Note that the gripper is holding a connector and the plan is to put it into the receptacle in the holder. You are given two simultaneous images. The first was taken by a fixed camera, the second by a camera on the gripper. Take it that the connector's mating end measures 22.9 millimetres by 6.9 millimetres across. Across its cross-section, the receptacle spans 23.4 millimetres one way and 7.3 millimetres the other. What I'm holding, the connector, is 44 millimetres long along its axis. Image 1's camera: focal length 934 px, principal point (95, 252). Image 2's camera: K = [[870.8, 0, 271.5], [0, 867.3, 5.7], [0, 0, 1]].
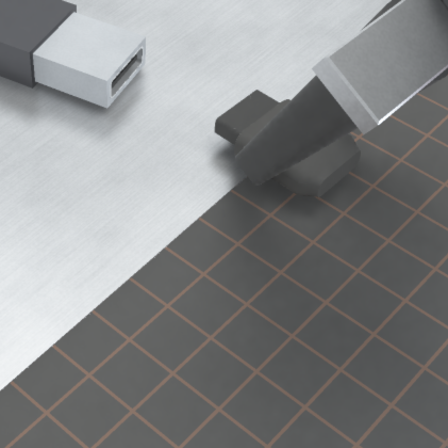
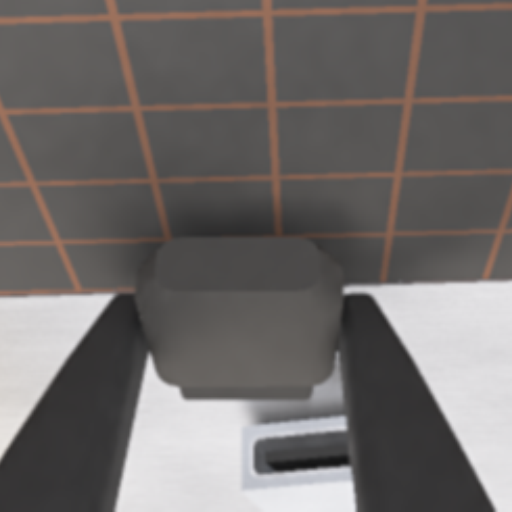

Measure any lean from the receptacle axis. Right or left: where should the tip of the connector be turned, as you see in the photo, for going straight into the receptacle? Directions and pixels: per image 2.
right
